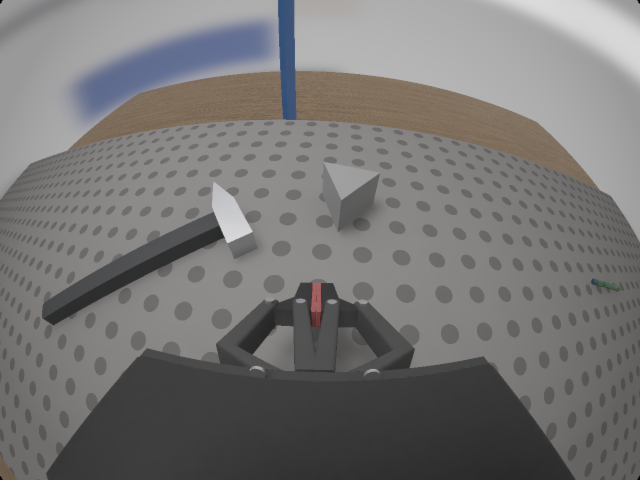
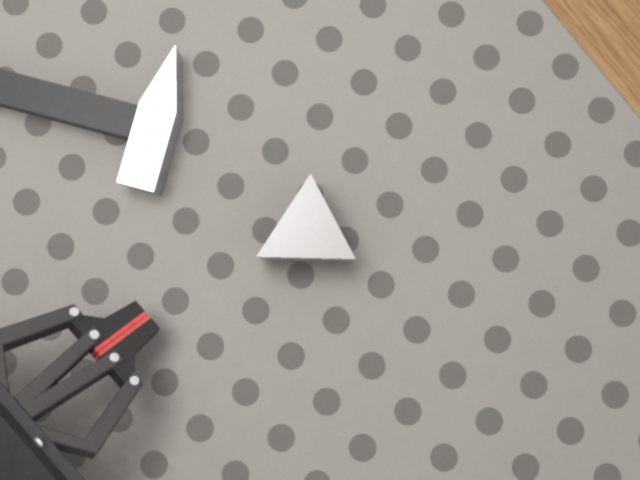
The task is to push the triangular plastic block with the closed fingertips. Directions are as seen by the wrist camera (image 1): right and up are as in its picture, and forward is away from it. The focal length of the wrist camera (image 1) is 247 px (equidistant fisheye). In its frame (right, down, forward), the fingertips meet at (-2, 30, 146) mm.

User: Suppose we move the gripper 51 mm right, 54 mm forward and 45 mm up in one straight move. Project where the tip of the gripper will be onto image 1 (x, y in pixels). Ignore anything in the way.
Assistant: (379, 221)

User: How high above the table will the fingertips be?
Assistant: 10 mm

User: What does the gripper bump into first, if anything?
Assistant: Nothing
